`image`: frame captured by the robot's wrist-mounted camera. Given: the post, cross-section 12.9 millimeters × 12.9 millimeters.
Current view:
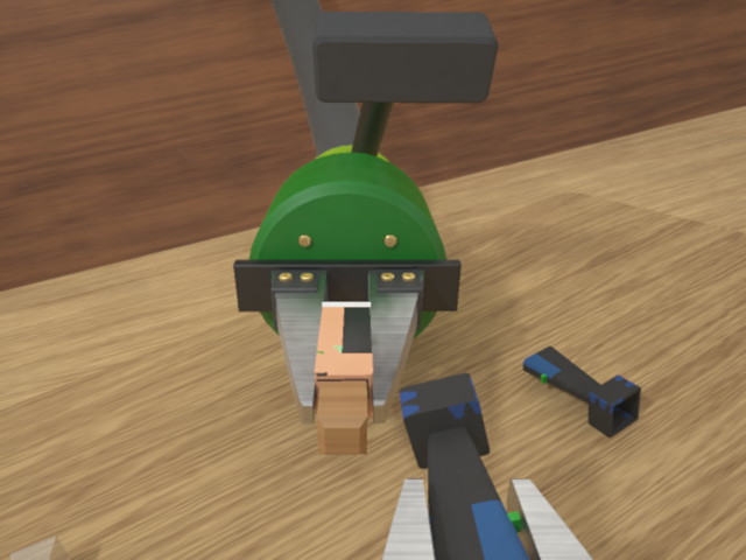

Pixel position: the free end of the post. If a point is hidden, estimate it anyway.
(342, 441)
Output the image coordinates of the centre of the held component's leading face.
(440, 405)
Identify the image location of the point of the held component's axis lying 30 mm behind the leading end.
(466, 516)
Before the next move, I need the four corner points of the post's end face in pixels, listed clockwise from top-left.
(324, 428), (359, 428), (359, 454), (325, 454)
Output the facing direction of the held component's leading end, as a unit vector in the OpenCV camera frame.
[-0.03, -0.46, 0.89]
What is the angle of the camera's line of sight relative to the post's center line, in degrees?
44°
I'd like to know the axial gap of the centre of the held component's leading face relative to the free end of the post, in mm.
2.3 mm
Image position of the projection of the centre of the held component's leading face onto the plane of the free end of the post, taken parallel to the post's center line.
(439, 399)
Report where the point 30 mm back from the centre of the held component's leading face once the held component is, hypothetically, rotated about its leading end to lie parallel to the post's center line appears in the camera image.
(464, 512)
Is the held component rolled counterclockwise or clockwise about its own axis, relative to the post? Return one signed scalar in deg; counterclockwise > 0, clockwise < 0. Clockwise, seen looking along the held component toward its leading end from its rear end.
16
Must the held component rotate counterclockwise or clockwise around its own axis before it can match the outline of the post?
Clockwise
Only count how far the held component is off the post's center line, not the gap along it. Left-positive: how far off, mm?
-25.1 mm
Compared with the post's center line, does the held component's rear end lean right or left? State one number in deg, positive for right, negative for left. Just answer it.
1
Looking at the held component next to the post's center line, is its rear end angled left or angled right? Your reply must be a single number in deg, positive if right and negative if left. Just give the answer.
1
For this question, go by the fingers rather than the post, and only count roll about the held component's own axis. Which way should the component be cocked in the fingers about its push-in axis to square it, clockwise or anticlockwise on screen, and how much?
clockwise, 16°
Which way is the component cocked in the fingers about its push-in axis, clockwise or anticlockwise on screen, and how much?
anticlockwise, 16°
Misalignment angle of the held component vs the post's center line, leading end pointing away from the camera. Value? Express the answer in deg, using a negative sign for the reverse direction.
-2
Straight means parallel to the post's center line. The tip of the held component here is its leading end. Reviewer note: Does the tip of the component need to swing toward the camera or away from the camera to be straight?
The tip needs to swing 2° away from the camera.
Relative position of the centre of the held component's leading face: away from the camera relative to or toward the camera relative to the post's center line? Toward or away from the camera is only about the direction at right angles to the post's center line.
Toward
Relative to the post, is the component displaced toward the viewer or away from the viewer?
Toward the viewer
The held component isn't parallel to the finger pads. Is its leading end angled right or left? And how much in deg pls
Left, 2°
